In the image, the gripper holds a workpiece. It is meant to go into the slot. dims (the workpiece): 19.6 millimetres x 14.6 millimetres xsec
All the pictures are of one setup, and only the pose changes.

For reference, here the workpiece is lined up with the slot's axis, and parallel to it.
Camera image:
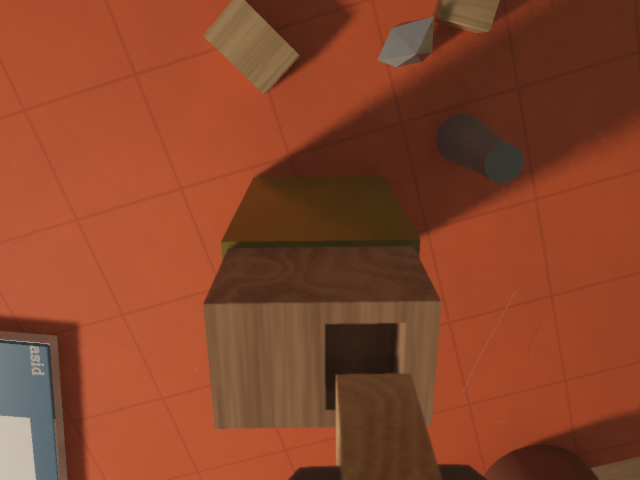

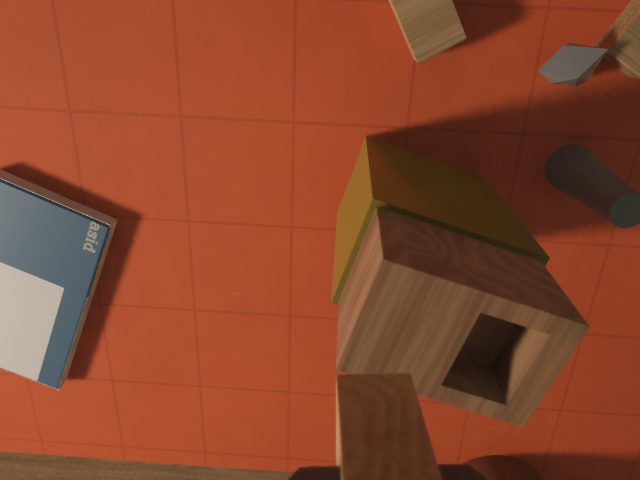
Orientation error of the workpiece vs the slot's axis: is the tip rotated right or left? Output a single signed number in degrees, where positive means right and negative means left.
-5
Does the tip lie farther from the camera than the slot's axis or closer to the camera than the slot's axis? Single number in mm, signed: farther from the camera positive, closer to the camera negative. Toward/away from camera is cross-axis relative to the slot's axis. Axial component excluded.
-13.6
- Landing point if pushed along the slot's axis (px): (368, 339)

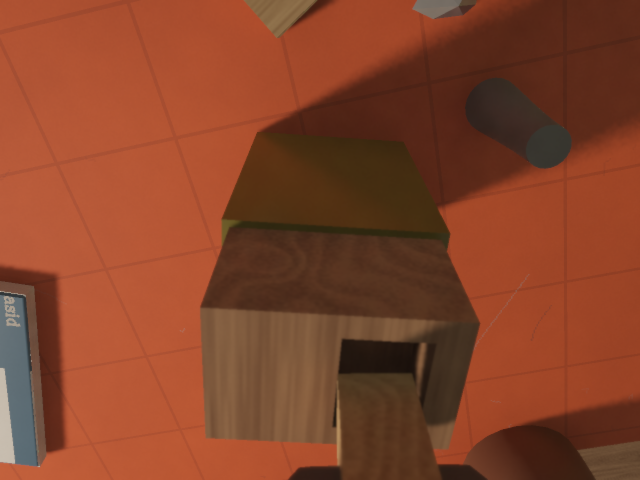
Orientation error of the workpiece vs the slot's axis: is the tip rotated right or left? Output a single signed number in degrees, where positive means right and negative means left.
-1
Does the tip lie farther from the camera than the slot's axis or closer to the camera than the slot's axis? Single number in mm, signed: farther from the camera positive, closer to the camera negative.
4.5
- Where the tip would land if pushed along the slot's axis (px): (372, 405)

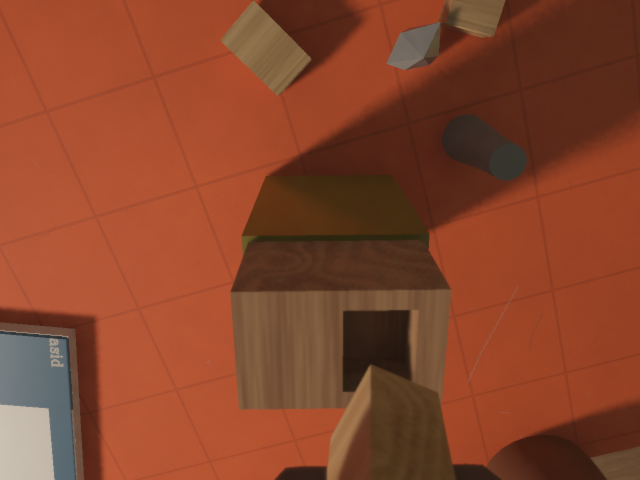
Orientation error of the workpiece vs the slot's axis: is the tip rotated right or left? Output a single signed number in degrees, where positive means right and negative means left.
6
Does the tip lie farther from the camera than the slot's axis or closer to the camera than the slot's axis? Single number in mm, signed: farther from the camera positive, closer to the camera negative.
-1.8
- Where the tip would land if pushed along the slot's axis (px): (370, 347)

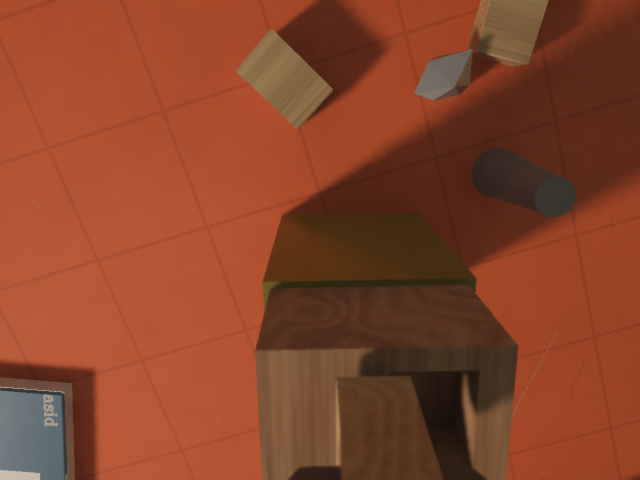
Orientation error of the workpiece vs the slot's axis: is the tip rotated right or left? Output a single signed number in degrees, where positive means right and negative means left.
0
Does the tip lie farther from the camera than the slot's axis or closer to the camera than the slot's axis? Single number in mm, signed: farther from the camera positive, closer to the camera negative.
-5.7
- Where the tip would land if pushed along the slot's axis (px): (371, 411)

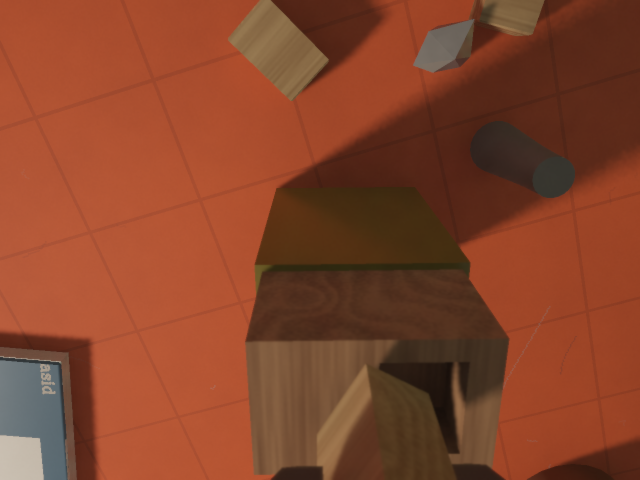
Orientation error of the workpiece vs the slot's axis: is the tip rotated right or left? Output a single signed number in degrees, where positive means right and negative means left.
0
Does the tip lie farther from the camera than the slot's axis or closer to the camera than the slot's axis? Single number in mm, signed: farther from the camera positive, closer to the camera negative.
-4.5
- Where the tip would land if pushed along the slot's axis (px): (370, 402)

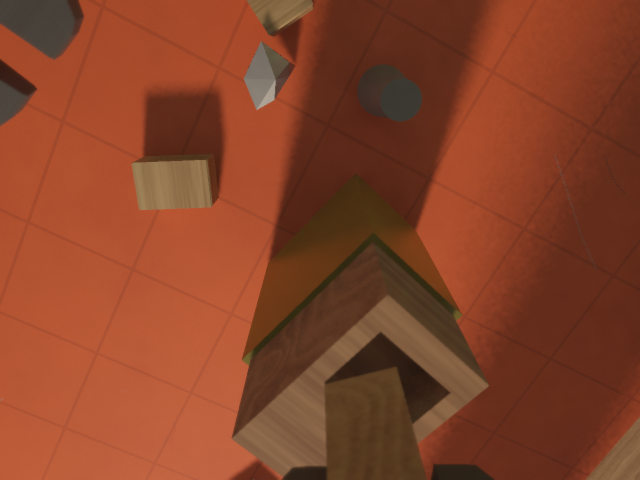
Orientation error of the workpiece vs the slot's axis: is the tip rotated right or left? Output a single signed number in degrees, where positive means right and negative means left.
-1
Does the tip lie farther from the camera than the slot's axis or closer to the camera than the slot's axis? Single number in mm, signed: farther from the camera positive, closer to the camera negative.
-5.0
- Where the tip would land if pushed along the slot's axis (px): (366, 372)

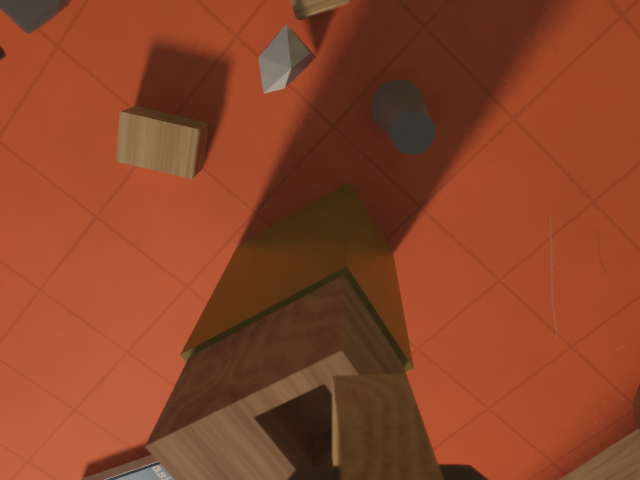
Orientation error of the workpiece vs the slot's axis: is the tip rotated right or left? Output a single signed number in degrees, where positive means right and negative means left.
-6
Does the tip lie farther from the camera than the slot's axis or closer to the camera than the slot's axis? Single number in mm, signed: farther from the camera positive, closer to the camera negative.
-11.8
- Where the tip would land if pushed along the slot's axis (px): (367, 397)
